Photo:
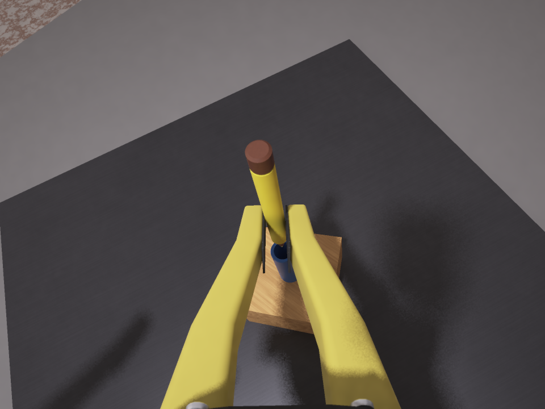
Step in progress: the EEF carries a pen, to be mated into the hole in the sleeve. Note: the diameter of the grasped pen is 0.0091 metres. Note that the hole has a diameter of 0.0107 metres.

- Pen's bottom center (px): [281, 246]
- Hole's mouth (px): [282, 250]
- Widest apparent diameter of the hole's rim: 19 px
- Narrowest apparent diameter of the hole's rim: 17 px
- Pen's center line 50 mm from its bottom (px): [273, 210]
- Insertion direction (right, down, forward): [0.16, 0.49, 0.86]
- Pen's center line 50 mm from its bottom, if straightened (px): [266, 203]
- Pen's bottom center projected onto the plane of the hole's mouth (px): [282, 248]
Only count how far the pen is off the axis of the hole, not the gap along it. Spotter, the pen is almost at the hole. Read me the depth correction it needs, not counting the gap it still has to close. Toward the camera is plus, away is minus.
+1.2 mm
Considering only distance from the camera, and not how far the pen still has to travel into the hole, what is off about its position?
It is too far from the camera
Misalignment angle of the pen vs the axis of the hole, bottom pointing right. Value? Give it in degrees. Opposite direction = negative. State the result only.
-2
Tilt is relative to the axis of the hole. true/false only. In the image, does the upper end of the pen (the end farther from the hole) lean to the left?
false
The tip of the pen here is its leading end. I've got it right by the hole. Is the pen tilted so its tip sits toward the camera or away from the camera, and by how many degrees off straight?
Tip away from the camera, 5°
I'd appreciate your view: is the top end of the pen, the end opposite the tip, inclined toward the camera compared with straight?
Yes
